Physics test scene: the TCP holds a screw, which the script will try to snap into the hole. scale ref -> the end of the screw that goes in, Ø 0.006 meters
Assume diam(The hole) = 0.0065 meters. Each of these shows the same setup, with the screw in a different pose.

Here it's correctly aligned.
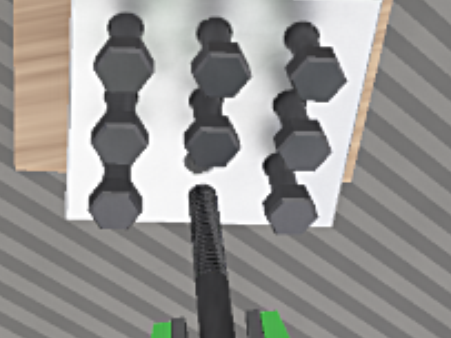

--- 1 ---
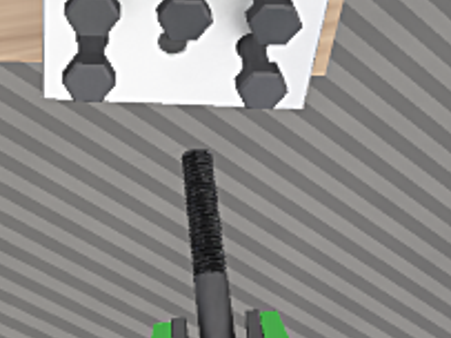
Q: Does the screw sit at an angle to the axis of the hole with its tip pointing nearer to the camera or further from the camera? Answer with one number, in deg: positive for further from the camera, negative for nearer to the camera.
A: -21.1
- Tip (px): (196, 155)

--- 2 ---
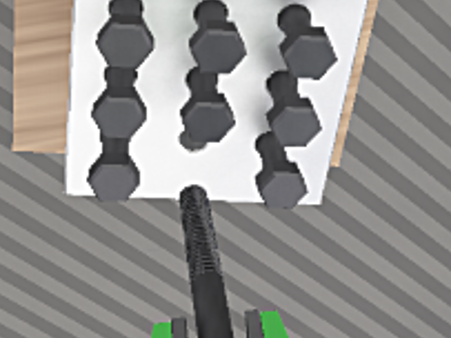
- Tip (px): (192, 195)

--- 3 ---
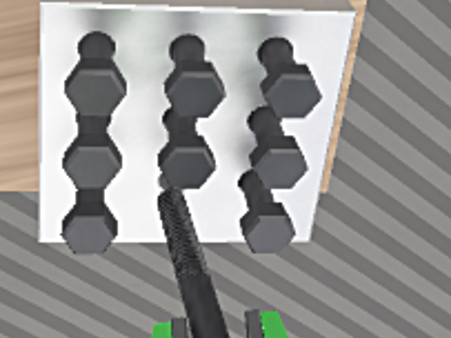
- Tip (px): (170, 198)

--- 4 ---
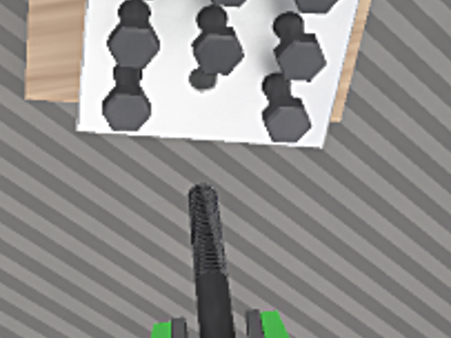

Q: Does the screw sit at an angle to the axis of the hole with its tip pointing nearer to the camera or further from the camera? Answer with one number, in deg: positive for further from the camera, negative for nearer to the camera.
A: 0.0
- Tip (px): (202, 194)

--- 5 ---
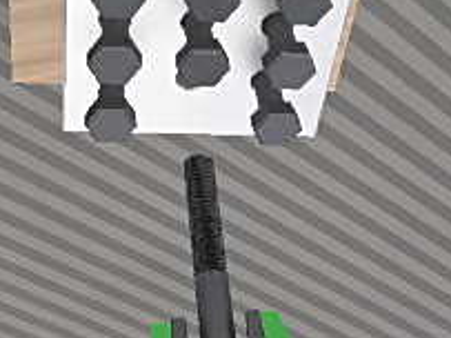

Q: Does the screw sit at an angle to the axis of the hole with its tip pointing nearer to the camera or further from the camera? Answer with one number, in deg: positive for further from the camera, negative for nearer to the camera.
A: -12.5
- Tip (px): (198, 161)

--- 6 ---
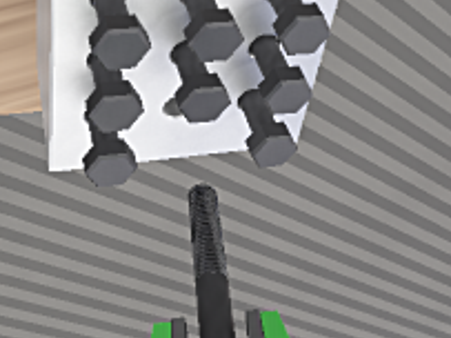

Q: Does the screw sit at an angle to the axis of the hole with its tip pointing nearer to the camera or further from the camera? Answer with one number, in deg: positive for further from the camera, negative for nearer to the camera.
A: 13.5
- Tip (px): (202, 194)

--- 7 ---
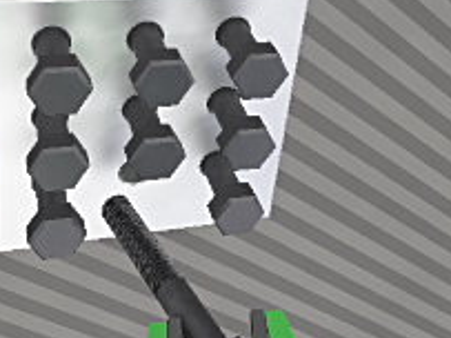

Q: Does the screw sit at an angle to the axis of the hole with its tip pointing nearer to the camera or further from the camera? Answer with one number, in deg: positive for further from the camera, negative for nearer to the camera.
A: -4.9
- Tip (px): (113, 205)
